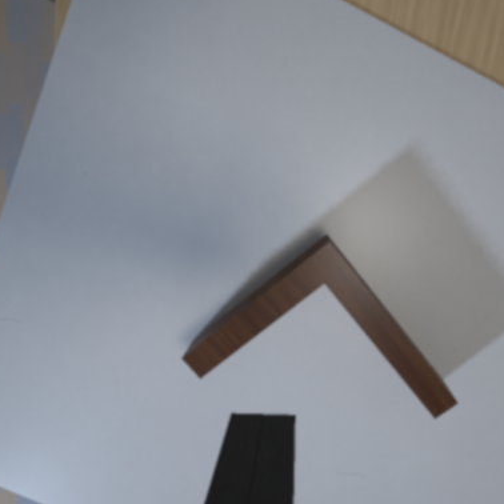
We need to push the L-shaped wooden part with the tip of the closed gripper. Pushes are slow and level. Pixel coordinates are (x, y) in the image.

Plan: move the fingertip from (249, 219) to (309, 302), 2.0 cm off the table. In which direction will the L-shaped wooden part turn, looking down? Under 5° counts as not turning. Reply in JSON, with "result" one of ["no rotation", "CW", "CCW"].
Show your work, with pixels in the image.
In the image, it goes mostly down.
The center of mass is at (326, 320).
The push's line passes through the center of mass.
Pushing down, through the center of mass, slides it with almost no turn.
Answer: {"result": "no rotation"}
